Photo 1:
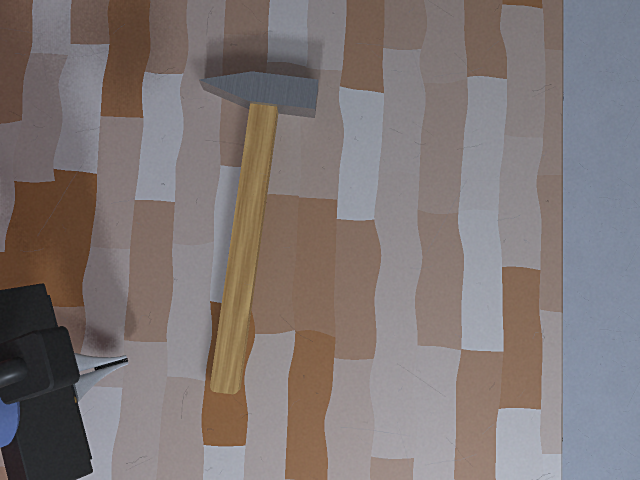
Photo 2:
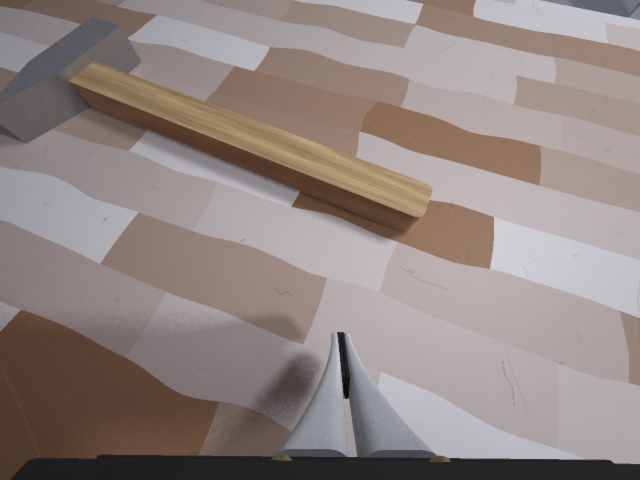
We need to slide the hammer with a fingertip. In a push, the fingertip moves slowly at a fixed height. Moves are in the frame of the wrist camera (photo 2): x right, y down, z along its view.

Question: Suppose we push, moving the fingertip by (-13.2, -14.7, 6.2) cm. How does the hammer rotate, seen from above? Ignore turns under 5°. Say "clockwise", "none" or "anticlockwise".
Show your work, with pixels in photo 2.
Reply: The push goes from (340, 341) to (129, 79).
In photo 2, it goes mostly up.
The center of mass is at (98, 80). Projected to the push's height, it's at (94, 75).
The push's line passes right of the center of mass.
Pushing up, right of the center of mass, turns it counterclockwise.
Answer: anticlockwise

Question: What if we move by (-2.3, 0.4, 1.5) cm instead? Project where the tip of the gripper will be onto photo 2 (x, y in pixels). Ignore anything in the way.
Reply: (290, 338)

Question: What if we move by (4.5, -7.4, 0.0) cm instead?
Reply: (446, 165)

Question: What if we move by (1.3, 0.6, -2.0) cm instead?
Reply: (382, 381)
